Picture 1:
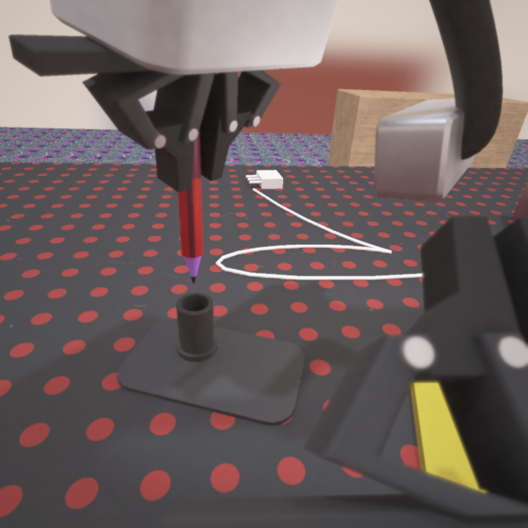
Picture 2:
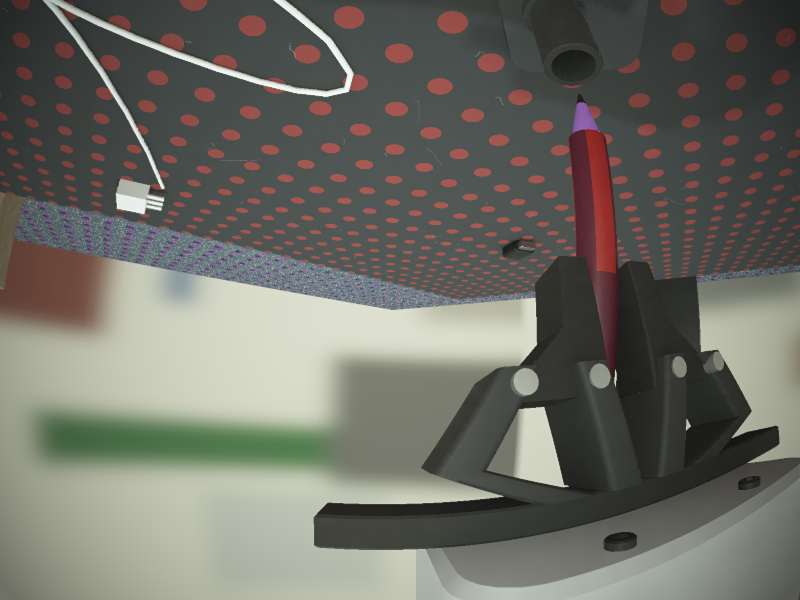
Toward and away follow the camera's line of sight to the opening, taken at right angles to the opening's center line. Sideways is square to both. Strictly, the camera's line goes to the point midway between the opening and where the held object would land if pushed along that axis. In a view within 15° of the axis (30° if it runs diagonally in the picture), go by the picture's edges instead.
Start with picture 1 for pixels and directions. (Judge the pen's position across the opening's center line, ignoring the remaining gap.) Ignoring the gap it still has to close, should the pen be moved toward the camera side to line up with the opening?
Yes
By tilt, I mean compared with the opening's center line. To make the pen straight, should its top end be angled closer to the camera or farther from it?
It should be angled closer to the camera.
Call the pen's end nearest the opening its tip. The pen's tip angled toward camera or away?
toward
